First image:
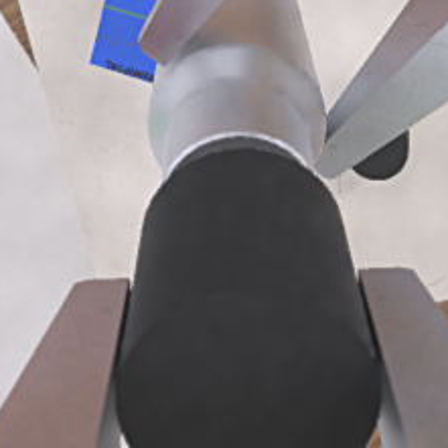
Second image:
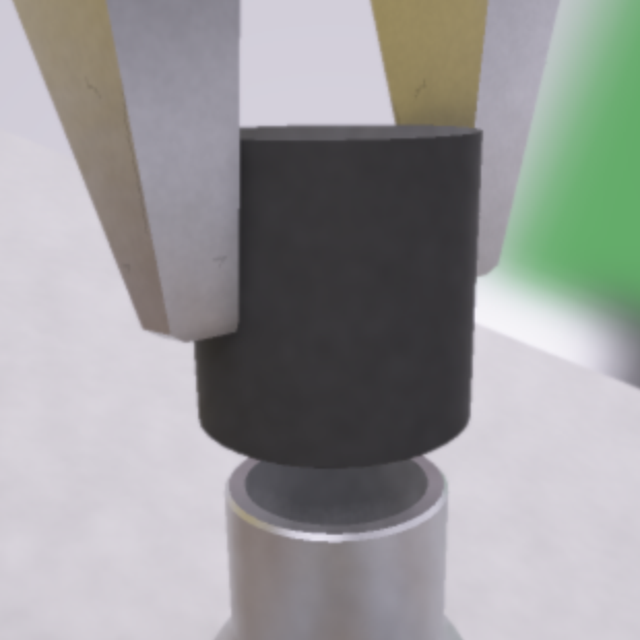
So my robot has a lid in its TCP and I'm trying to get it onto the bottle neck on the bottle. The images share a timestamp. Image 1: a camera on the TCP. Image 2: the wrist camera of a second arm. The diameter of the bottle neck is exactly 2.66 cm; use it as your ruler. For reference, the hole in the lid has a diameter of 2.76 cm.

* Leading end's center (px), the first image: [242, 238]
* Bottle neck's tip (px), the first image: [239, 205]
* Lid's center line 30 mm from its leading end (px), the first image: [248, 394]
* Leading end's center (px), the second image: [334, 410]
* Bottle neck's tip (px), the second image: [336, 479]
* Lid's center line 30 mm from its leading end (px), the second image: [331, 143]
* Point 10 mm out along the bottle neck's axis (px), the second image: [335, 400]
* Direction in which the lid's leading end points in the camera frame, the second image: [0.01, 0.95, 0.30]
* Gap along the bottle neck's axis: 9 mm
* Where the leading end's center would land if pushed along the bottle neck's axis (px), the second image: [335, 480]
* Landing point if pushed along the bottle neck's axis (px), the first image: [241, 204]
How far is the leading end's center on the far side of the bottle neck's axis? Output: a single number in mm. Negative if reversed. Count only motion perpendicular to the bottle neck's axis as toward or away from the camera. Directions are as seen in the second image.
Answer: 0
